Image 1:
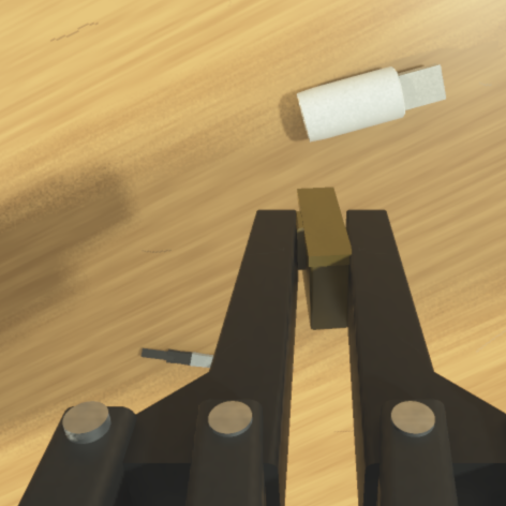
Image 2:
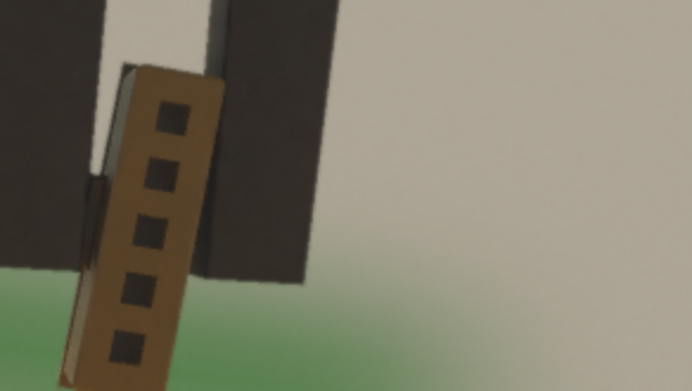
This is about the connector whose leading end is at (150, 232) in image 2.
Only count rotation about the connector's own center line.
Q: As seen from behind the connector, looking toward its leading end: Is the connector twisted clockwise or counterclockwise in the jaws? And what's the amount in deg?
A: counterclockwise, 6 deg
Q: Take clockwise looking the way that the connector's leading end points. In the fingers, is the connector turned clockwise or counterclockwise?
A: counterclockwise
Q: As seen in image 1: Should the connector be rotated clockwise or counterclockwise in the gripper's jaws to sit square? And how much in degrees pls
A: clockwise, 6 deg
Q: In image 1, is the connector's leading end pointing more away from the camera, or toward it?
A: away
